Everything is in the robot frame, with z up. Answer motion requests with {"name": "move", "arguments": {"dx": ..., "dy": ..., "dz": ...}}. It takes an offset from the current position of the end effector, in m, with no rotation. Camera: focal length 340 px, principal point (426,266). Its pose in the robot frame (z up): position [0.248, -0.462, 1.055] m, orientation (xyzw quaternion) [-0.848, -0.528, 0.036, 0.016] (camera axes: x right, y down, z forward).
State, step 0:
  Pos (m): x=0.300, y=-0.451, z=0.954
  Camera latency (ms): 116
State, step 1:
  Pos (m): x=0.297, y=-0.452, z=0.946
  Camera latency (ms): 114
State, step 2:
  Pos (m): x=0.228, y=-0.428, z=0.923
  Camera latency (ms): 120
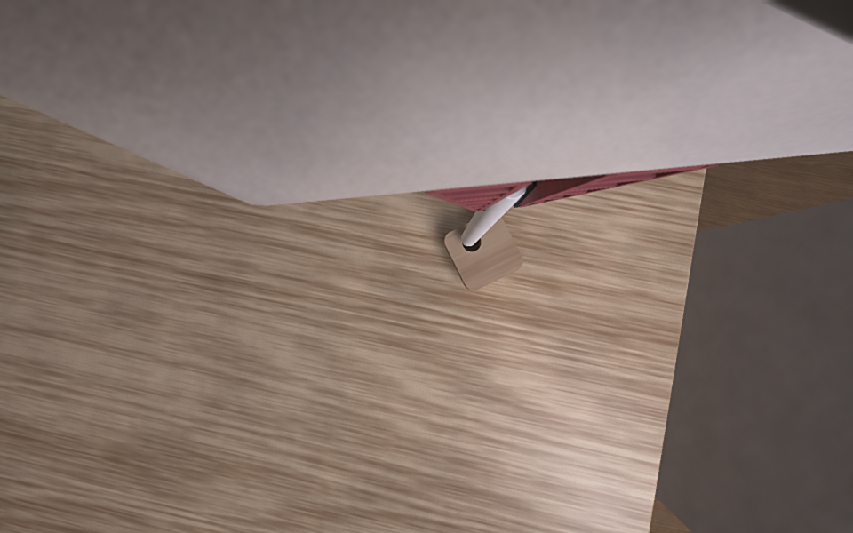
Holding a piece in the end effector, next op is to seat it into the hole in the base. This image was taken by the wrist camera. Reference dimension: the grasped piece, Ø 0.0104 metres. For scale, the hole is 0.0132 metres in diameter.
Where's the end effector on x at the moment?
0.228
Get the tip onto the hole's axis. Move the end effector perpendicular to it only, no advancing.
{"name": "move", "arguments": {"dx": 0.003, "dy": 0.001, "dz": 0.000}}
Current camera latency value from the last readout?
120 ms
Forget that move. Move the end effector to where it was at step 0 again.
{"name": "move", "arguments": {"dx": 0.072, "dy": -0.023, "dz": 0.031}}
